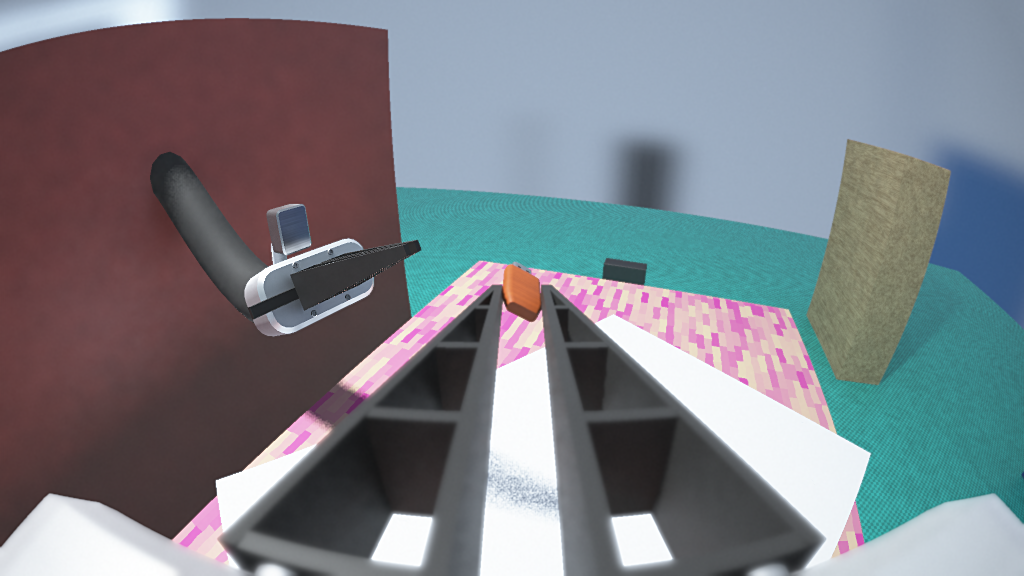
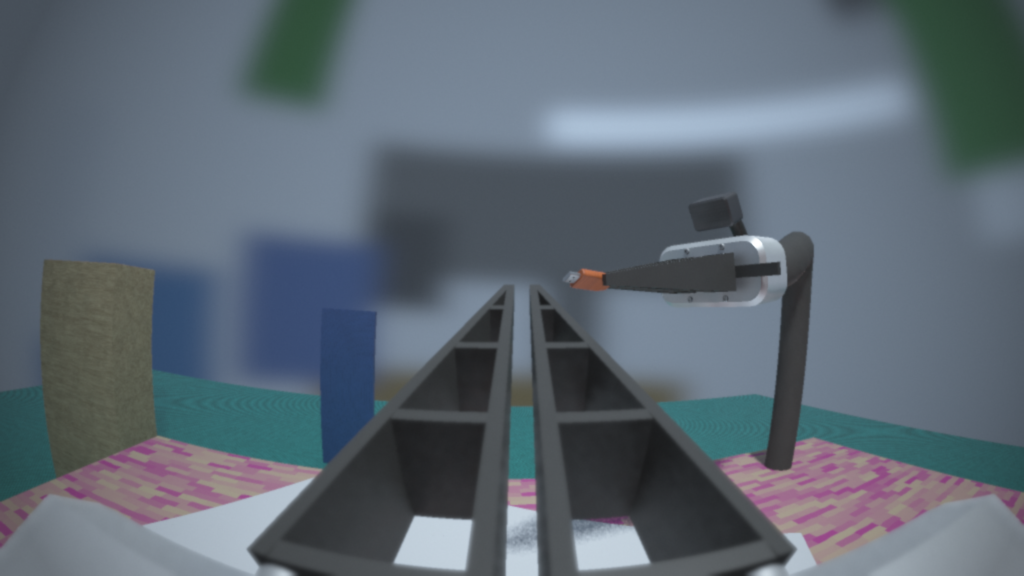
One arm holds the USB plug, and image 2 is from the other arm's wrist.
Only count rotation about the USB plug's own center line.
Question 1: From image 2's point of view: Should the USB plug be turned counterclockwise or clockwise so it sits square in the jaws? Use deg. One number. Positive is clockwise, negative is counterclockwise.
31
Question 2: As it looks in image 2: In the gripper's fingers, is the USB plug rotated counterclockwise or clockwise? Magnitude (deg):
Counterclockwise, 31°
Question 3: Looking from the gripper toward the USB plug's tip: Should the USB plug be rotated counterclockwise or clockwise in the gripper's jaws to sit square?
Counterclockwise
